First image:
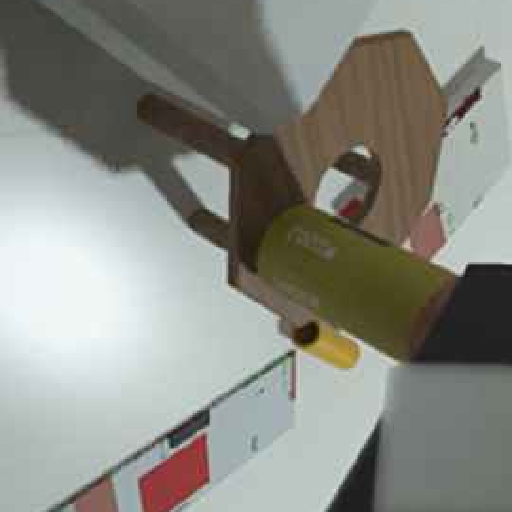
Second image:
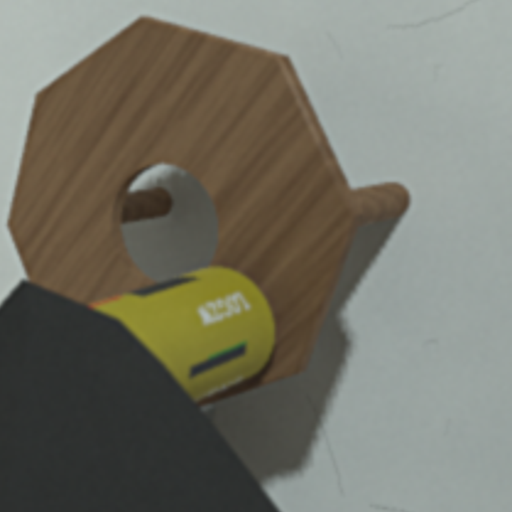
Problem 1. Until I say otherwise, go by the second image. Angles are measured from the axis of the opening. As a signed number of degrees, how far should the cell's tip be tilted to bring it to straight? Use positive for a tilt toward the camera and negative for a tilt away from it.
-4°
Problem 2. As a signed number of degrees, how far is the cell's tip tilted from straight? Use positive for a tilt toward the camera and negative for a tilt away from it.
+4°
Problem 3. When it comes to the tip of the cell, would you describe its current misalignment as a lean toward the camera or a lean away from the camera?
Toward
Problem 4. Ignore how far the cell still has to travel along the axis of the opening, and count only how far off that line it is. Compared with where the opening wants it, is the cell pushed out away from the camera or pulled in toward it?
Pulled in
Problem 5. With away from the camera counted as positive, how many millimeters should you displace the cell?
6 mm
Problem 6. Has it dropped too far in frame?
Yes
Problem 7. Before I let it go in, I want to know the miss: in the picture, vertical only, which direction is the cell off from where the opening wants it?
Down
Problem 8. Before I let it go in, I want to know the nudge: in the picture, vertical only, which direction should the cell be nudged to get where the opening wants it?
Up
